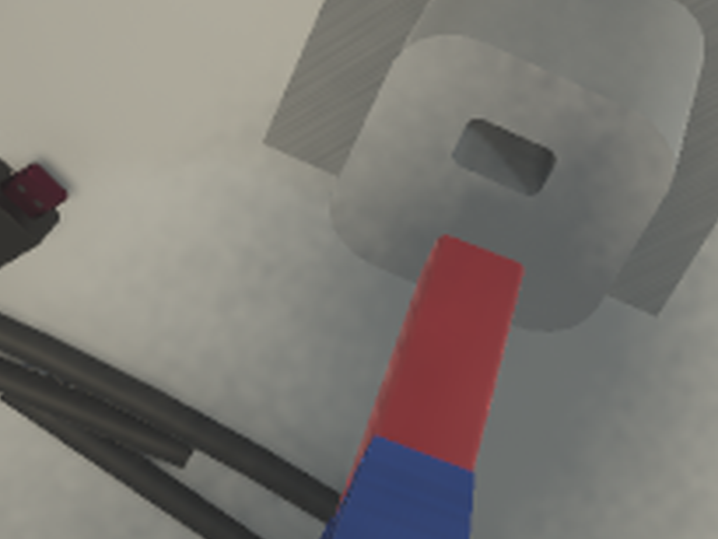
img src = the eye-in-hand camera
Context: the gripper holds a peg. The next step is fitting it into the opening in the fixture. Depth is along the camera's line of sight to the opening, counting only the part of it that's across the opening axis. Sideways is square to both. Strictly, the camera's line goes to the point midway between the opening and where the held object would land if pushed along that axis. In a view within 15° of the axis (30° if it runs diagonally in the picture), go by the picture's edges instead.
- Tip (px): (472, 271)
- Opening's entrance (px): (504, 157)
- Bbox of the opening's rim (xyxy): [448, 114, 561, 200]
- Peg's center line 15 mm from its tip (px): (439, 380)
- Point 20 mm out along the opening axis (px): (447, 291)
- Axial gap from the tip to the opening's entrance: 14.7 mm
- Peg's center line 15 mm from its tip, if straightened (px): (424, 389)
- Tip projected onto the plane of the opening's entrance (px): (512, 175)
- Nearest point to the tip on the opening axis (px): (463, 252)
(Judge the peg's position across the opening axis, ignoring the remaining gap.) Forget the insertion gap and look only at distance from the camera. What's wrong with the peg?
Too far from the camera.
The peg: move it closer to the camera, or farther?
Closer
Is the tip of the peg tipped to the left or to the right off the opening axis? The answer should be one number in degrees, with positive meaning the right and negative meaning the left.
-4
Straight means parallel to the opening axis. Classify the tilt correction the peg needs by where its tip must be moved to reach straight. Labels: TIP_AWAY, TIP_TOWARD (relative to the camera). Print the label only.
TIP_TOWARD
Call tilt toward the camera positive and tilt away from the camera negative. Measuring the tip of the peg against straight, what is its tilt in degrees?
-7°
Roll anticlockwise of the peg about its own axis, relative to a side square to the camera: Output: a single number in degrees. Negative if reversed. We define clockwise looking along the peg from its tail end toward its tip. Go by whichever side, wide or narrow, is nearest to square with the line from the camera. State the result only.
-9
